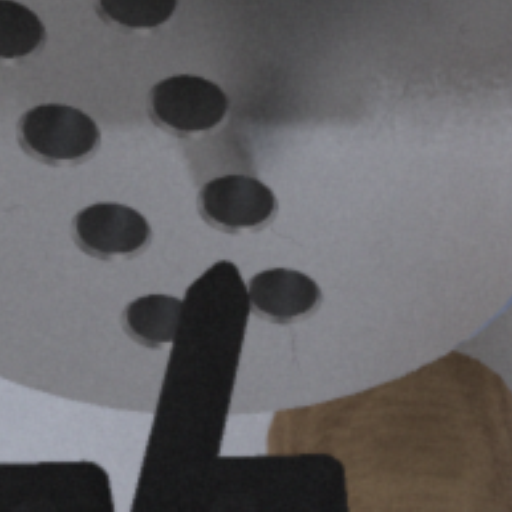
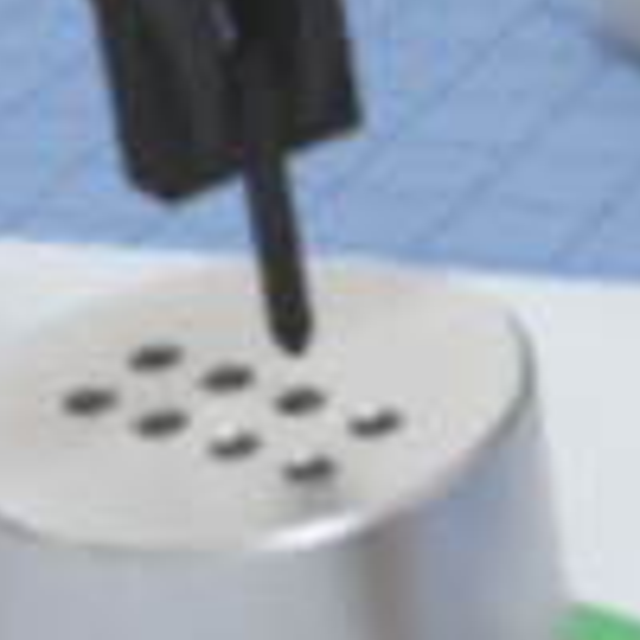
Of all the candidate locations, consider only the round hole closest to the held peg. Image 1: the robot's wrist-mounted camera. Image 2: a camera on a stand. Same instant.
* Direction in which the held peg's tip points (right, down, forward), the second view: [0.18, 0.87, 0.46]
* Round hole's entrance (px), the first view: (237, 205)
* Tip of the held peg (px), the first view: (224, 269)
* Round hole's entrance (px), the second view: (300, 400)
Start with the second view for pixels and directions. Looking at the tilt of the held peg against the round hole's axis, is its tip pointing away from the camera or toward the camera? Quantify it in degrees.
Away, 2 deg
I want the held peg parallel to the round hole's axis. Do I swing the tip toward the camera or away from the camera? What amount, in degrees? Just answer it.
Toward, 2 deg
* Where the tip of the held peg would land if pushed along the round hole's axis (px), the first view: (237, 213)
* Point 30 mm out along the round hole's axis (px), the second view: (252, 127)
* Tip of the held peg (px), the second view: (296, 355)
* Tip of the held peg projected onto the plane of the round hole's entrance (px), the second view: (304, 403)
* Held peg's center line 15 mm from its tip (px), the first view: (182, 450)
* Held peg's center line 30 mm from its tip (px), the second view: (249, 84)
